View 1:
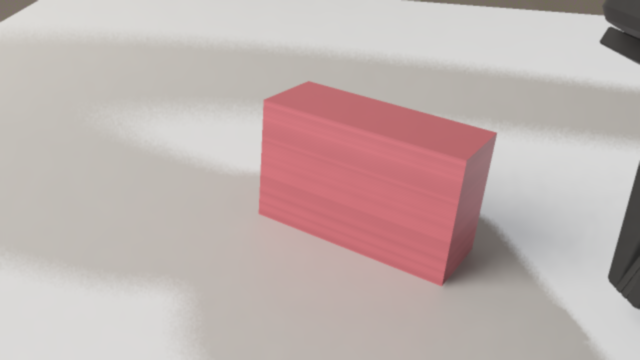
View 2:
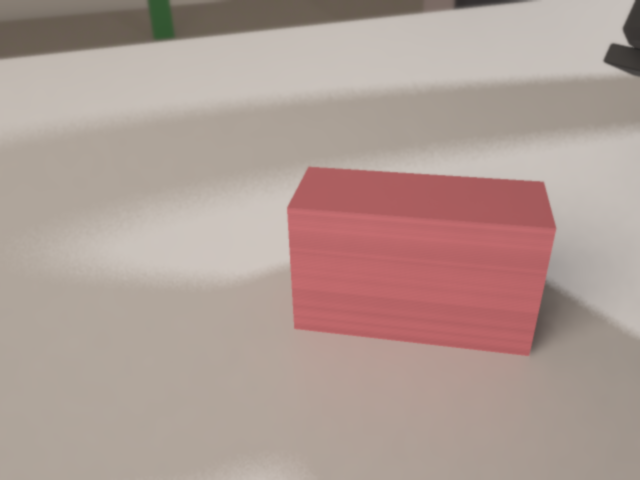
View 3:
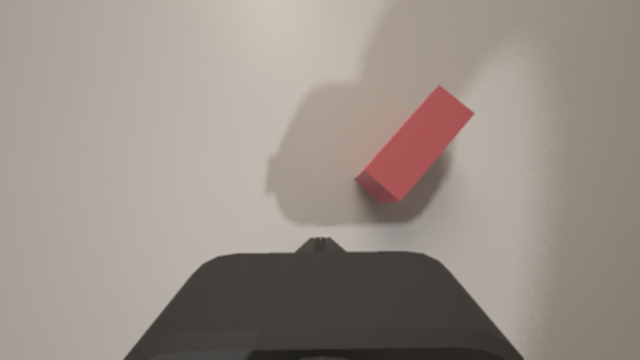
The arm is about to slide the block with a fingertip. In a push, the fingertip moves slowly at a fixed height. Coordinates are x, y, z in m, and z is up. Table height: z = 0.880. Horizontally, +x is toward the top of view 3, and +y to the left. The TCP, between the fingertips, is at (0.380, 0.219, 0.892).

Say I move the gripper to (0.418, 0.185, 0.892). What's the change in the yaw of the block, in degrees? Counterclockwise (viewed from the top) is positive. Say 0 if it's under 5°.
0
